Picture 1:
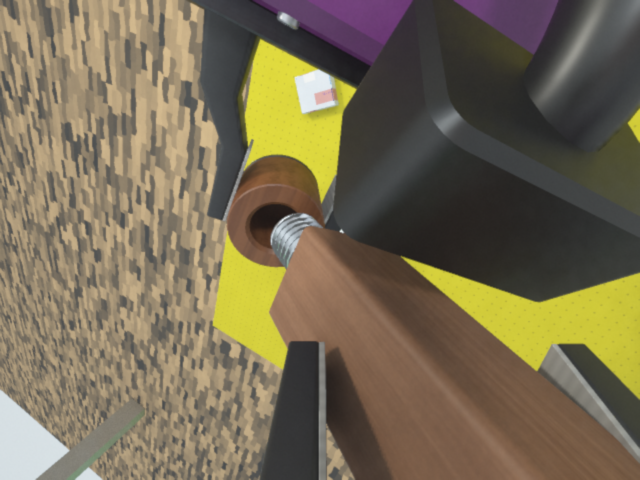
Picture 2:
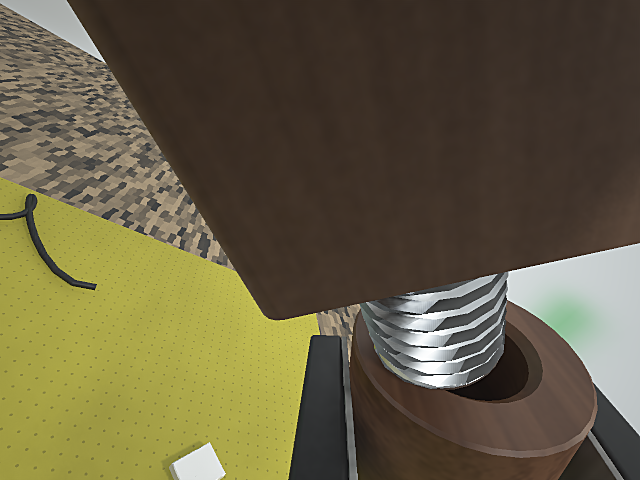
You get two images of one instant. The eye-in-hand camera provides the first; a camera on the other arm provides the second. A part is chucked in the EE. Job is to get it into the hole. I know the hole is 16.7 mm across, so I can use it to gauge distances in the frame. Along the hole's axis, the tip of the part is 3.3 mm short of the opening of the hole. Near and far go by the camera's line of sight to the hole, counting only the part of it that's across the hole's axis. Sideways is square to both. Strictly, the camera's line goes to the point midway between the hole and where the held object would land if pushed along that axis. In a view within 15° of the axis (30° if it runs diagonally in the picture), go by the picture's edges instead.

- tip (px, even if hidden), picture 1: (294, 235)
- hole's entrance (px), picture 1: (276, 229)
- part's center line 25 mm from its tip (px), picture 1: (333, 283)
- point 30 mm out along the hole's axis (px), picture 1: (271, 296)
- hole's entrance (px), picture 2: (462, 341)
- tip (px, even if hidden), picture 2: (434, 332)
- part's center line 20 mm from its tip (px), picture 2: (413, 203)
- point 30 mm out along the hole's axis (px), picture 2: (533, 107)
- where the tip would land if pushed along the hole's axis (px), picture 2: (429, 351)
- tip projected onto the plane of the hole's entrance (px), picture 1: (294, 229)

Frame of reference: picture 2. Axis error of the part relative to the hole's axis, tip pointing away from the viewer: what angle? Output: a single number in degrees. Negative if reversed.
19

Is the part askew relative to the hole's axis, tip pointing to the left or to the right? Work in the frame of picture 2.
right

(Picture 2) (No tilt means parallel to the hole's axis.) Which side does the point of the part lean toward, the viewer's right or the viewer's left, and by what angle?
The viewer's right, 12°

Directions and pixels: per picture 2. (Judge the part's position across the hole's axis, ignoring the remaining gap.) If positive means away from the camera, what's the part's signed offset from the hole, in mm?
-4 mm

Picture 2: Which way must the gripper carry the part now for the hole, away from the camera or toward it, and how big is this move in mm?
Away from the camera, 4 mm.
